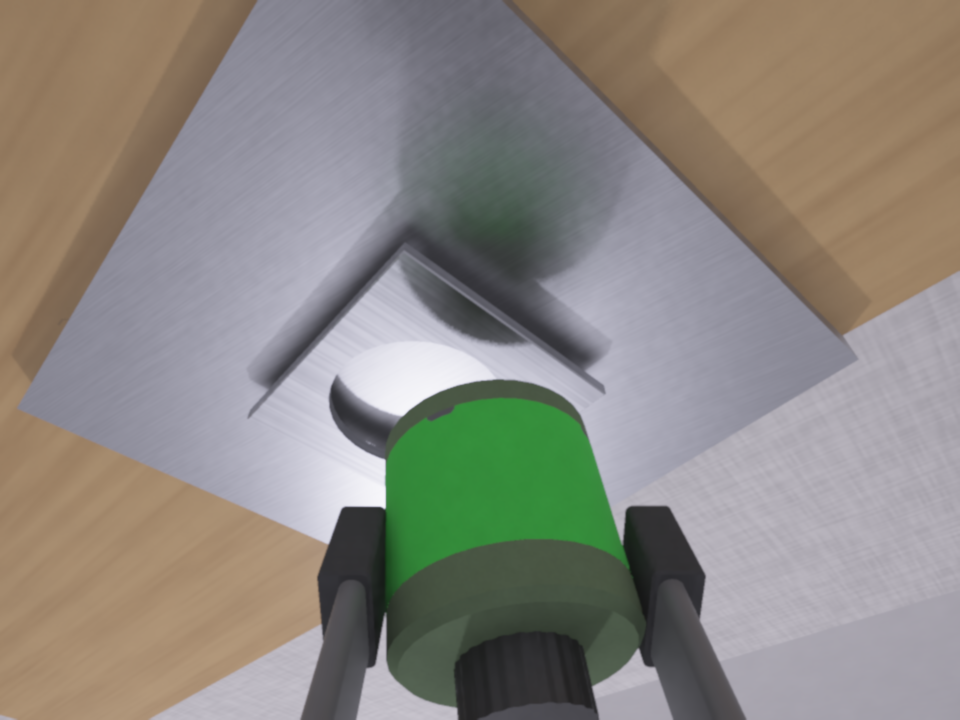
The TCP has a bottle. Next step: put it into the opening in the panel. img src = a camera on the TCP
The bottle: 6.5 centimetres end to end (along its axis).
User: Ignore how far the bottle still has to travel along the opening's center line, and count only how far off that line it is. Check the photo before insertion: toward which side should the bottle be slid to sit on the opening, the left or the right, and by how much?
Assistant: The left, 18.7 mm

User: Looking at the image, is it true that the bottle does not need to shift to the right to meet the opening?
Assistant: Yes

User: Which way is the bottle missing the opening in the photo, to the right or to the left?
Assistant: It's missing it to the right.

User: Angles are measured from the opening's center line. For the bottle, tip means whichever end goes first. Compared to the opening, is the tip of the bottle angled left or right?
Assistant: Left.

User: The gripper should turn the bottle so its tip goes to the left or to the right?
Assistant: So the tip goes to the right.

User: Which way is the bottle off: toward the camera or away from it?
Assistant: Toward the camera, 14.1 mm.

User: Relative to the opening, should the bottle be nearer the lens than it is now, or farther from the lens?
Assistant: Farther

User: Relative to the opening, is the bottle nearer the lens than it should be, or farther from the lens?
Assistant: Nearer
